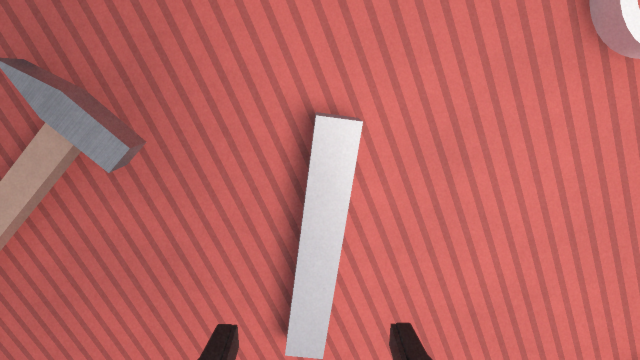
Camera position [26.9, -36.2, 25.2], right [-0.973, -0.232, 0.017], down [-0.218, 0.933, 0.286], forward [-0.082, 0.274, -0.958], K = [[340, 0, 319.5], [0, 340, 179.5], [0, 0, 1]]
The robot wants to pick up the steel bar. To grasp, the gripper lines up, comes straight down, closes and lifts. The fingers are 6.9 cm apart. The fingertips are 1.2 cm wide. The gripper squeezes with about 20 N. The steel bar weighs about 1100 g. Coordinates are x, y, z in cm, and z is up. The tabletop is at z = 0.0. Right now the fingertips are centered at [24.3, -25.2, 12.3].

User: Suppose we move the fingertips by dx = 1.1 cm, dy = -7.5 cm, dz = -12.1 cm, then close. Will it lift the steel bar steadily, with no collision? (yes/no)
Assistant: no

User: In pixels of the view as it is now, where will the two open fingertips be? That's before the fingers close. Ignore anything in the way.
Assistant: [275, 130] and [369, 131]
